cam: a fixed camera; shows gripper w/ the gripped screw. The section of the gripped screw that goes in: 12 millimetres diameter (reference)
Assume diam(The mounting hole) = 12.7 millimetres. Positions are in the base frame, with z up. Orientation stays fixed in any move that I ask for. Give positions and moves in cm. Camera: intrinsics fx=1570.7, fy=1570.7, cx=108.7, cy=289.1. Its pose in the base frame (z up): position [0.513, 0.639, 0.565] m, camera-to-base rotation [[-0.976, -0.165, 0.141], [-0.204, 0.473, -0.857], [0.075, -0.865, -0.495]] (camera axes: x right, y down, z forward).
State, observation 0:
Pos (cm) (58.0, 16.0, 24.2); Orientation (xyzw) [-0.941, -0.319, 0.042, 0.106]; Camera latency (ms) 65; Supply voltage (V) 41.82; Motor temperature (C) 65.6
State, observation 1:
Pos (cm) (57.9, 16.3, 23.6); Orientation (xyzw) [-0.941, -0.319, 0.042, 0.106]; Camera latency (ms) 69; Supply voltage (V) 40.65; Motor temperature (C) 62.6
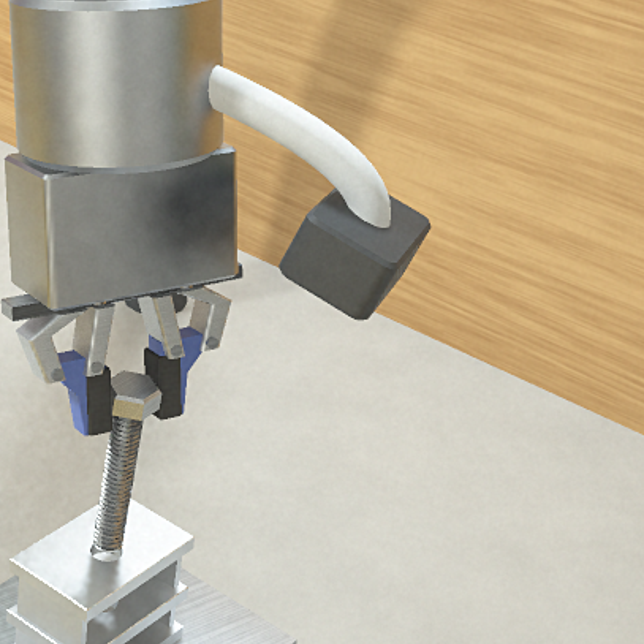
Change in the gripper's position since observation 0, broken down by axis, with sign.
(-0.1, 0.3, -0.6)
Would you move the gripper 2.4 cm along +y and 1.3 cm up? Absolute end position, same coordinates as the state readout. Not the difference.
(57.9, 18.7, 24.9)
